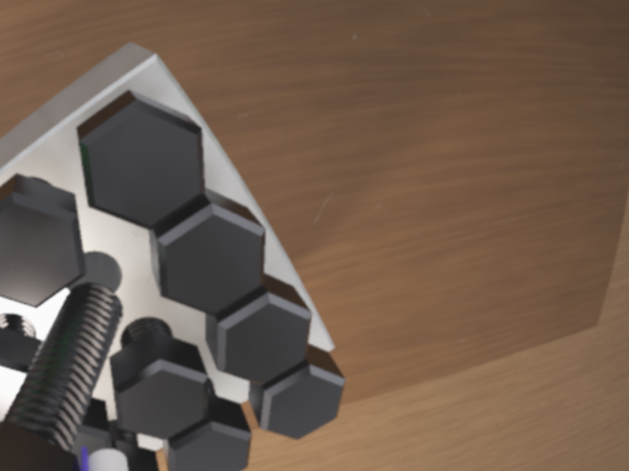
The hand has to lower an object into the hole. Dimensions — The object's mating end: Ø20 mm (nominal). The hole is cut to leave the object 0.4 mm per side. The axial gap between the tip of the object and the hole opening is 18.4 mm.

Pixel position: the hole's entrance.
(93, 277)
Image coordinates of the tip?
(95, 305)
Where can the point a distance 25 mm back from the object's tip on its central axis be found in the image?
(72, 356)
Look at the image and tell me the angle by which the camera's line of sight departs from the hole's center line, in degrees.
28 deg
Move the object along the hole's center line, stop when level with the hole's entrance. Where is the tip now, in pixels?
(91, 279)
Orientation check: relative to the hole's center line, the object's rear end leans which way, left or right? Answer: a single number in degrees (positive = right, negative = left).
-20
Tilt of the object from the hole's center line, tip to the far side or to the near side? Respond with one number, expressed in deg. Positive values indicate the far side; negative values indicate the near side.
-5
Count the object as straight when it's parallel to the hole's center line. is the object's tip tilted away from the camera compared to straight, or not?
no
